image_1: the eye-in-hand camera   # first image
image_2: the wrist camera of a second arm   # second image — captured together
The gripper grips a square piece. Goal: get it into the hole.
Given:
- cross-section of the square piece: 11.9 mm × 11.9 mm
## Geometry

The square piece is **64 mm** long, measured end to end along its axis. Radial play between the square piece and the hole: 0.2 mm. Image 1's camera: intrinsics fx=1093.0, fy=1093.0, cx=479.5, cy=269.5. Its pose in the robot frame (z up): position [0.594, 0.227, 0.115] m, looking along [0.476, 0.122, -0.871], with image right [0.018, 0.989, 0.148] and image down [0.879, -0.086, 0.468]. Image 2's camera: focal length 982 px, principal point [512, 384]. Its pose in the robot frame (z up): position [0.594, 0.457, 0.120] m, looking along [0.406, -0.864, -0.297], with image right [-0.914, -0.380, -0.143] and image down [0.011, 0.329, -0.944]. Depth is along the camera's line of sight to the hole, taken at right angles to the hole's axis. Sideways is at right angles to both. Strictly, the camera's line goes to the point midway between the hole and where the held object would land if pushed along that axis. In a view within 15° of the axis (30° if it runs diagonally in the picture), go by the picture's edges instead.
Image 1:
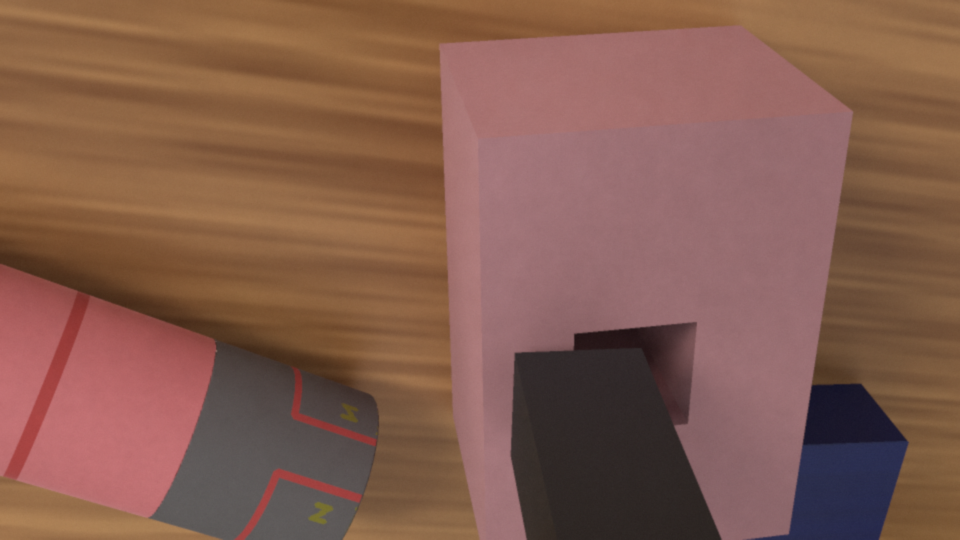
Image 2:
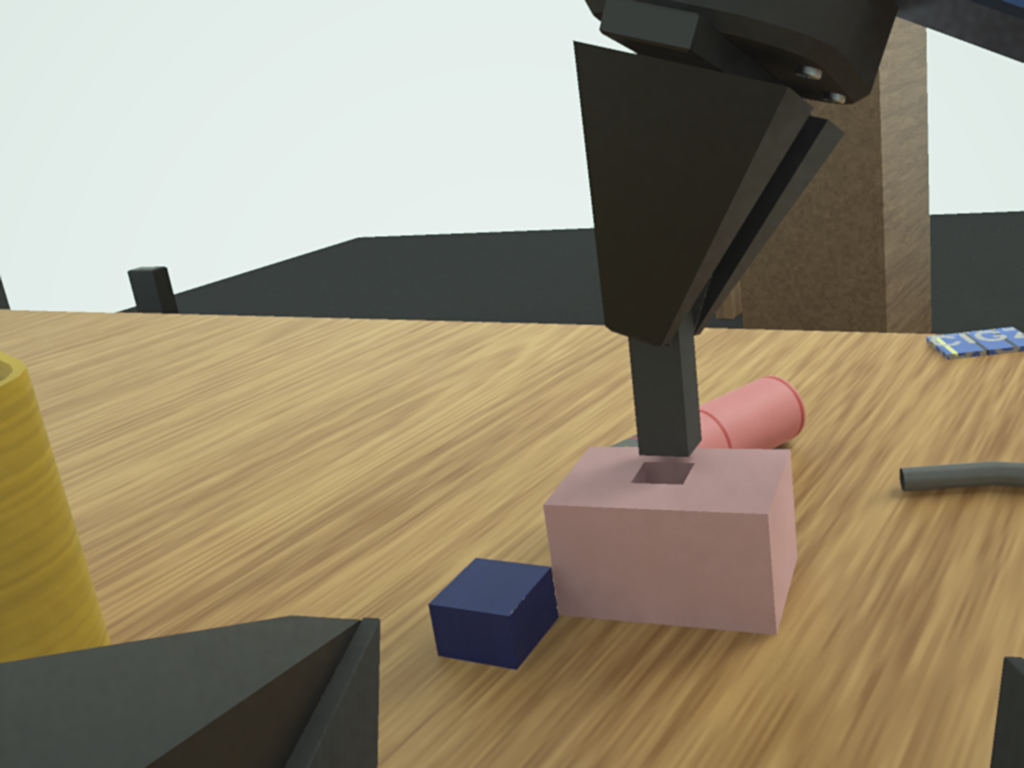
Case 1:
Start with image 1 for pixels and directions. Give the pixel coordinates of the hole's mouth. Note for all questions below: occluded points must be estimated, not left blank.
[632, 380]
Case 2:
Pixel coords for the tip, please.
[574, 403]
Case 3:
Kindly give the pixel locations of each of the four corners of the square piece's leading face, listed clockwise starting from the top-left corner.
[514, 352], [641, 347], [630, 450], [510, 456]
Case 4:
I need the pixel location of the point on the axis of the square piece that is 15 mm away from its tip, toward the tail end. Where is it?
[605, 507]
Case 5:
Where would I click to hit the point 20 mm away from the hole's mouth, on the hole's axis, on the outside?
[698, 514]
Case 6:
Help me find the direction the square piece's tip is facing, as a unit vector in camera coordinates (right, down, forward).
[-0.09, -0.47, 0.88]
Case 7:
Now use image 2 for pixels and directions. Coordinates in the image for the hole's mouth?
[663, 472]
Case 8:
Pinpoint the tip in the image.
[670, 447]
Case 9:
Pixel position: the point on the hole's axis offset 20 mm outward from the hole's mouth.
[654, 391]
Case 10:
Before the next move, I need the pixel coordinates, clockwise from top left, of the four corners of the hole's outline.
[644, 461], [694, 462], [683, 484], [630, 483]
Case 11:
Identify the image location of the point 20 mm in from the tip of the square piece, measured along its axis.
[663, 365]
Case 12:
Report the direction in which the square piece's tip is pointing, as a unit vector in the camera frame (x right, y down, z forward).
[0.12, 0.96, 0.25]
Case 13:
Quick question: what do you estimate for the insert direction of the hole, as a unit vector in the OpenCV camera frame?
[0.14, 0.94, 0.30]
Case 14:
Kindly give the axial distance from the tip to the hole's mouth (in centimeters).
0.35 cm
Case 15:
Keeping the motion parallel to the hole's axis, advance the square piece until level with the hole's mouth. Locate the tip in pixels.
[672, 461]
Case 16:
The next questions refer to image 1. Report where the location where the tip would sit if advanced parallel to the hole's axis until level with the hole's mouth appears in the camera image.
[566, 382]
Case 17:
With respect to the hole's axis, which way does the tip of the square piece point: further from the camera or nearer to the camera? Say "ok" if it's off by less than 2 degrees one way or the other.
ok
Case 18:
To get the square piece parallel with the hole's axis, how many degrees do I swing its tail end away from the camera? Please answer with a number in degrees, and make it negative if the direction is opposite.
1
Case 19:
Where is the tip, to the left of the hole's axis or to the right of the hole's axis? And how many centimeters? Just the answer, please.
Left, 0.61 cm
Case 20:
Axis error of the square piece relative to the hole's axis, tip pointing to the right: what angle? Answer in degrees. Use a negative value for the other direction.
3
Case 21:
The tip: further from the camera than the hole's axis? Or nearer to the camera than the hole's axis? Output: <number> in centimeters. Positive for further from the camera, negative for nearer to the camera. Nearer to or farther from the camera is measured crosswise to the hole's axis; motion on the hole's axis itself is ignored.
-0.29
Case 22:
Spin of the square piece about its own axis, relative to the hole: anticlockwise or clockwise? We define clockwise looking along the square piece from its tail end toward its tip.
Clockwise
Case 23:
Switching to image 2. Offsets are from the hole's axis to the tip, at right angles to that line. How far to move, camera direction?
6.3 mm toward the camera.
